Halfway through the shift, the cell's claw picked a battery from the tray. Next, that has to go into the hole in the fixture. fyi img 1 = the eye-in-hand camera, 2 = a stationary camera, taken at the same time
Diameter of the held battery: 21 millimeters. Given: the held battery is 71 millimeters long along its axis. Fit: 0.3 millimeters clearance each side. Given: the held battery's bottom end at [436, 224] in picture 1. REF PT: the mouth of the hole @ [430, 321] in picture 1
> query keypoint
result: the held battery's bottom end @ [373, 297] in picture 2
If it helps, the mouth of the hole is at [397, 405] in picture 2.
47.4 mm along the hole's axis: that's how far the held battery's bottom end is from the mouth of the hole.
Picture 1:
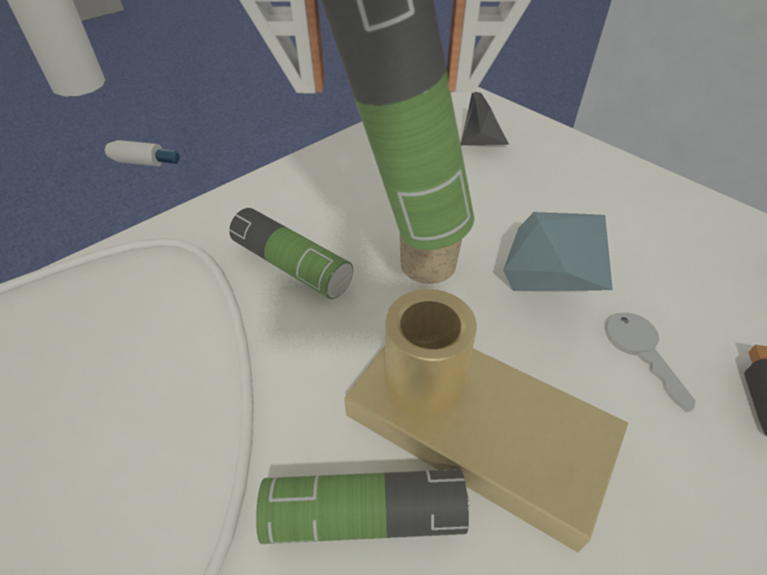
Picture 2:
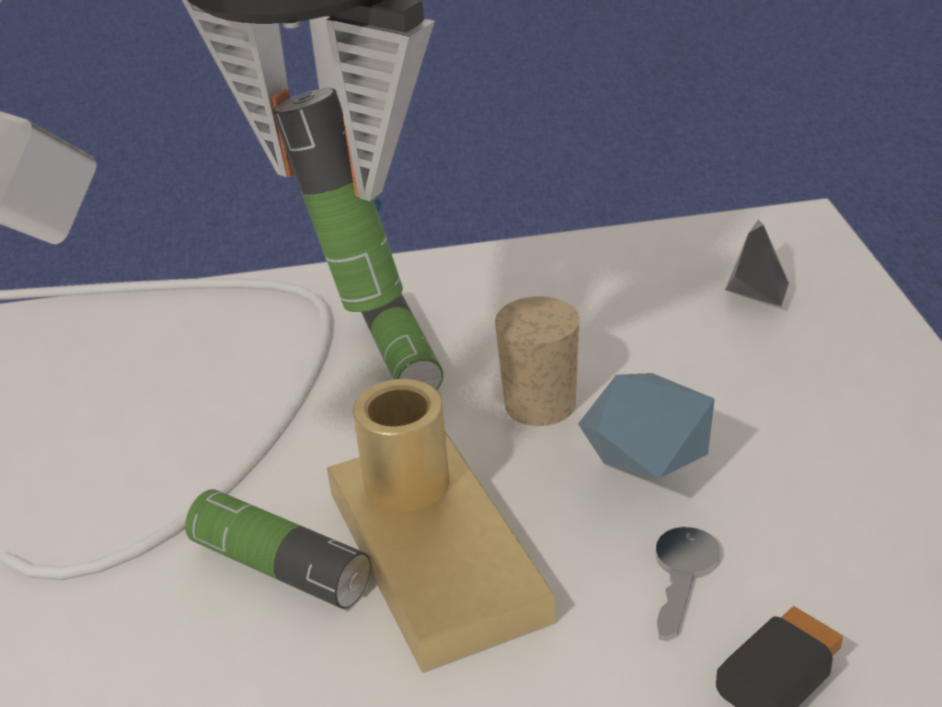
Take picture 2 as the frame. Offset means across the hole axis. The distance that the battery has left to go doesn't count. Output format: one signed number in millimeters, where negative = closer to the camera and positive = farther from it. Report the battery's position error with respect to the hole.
-1
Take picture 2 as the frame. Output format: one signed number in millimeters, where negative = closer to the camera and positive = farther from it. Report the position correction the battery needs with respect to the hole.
1
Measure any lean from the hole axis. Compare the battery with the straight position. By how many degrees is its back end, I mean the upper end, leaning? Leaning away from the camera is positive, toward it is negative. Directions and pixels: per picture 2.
+10.7°
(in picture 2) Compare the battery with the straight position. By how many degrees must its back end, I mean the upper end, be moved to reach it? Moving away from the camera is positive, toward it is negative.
-10.7°
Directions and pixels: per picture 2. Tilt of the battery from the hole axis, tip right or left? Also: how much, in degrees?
Right, 11.4°
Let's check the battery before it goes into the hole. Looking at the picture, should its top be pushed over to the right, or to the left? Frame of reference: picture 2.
Right
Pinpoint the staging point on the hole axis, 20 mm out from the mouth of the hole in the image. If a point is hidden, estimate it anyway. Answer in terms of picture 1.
[435, 283]
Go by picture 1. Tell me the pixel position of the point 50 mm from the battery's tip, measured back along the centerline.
[389, 45]
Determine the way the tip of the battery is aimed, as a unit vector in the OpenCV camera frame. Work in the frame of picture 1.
[0.27, 0.66, 0.70]
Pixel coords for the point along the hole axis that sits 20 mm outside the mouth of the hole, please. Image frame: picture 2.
[391, 360]
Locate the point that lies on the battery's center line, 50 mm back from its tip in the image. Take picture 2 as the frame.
[324, 159]
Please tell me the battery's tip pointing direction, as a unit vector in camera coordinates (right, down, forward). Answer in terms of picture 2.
[0.28, 0.86, 0.43]
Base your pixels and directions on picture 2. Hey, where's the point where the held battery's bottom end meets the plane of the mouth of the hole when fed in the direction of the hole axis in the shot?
[387, 408]
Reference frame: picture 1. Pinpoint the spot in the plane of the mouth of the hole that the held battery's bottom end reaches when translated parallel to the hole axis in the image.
[426, 329]
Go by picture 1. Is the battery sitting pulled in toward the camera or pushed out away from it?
Pulled in toward the camera, 4 mm.
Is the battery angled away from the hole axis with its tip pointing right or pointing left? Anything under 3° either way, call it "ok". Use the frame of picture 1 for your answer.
Right
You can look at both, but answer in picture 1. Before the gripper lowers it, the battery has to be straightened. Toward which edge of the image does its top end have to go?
Right
